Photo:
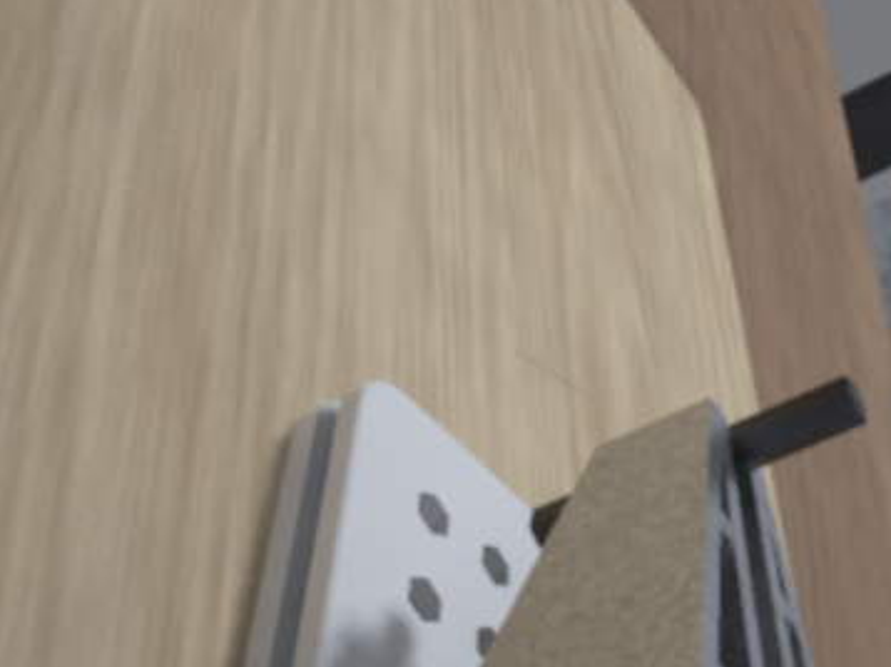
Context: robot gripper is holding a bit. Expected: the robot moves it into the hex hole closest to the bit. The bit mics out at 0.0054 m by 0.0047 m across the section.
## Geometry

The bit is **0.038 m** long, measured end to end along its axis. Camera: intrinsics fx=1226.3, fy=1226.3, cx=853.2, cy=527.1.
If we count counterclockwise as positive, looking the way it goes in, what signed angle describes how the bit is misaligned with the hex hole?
-10°
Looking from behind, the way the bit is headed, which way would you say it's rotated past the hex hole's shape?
Clockwise.
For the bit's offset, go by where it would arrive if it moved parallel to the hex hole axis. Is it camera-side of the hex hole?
No.
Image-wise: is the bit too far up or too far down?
Too far up
